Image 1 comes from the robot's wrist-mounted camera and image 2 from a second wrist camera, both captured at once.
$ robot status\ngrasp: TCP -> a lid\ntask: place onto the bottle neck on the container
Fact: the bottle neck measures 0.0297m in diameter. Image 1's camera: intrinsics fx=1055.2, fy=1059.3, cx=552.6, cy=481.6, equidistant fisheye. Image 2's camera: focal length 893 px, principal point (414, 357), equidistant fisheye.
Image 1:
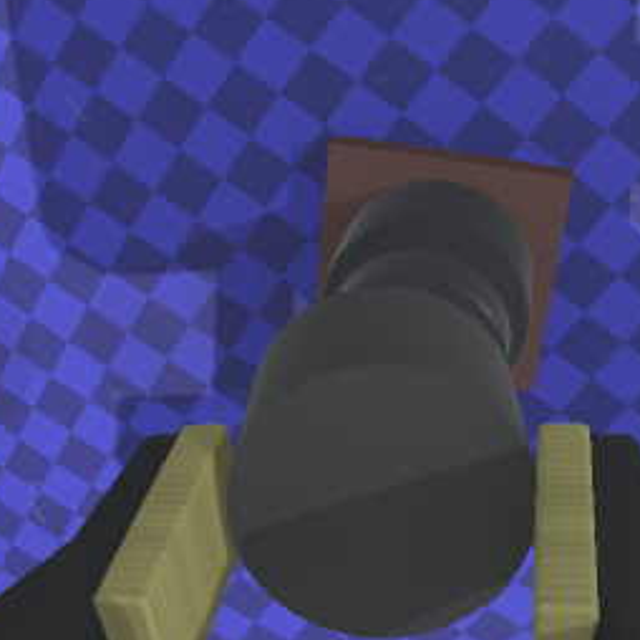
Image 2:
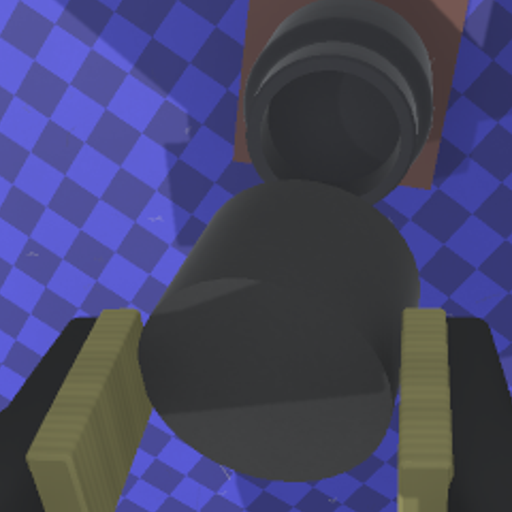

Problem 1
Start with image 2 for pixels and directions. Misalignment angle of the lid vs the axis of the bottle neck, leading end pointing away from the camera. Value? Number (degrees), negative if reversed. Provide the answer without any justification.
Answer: -7
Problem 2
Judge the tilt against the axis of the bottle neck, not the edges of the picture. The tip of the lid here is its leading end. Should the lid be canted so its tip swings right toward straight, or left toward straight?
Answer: Left
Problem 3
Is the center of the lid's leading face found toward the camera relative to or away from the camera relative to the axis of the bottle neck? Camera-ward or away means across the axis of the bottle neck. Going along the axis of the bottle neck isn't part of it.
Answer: away
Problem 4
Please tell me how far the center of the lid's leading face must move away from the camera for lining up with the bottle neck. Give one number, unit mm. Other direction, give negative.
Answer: -9.8
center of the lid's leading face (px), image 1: (383, 411)
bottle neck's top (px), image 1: (412, 360)
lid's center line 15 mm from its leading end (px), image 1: (383, 468)
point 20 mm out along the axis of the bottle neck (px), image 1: (395, 427)
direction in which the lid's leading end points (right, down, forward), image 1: [-0.14, -0.48, 0.86]
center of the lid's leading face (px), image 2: (307, 279)
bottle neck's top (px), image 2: (330, 137)
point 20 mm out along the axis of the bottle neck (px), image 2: (318, 183)
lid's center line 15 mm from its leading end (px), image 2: (280, 343)
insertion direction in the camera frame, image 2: [0.00, -0.56, 0.83]
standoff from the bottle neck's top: 32.4 mm
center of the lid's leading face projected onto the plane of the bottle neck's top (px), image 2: (327, 190)
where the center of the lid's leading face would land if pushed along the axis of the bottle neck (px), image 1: (414, 302)
